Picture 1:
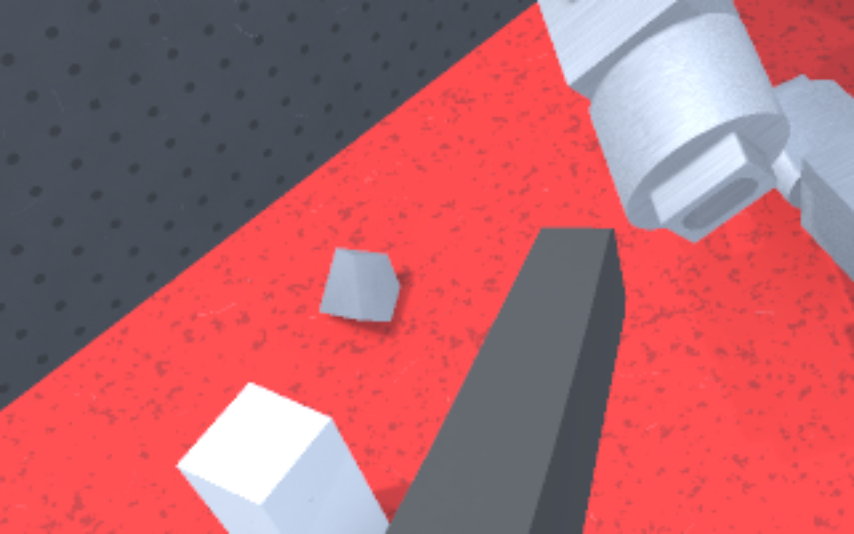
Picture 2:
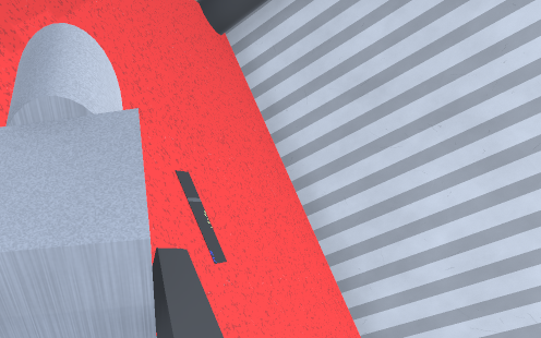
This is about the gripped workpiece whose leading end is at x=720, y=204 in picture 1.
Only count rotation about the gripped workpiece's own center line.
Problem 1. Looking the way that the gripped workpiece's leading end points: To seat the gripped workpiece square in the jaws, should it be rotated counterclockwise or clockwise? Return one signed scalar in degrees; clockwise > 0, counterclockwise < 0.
11
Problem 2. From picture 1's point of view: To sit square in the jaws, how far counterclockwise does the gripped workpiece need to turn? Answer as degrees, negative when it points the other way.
11
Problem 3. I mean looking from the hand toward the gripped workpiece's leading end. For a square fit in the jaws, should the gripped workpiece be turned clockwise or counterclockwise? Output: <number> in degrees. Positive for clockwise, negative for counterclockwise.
11
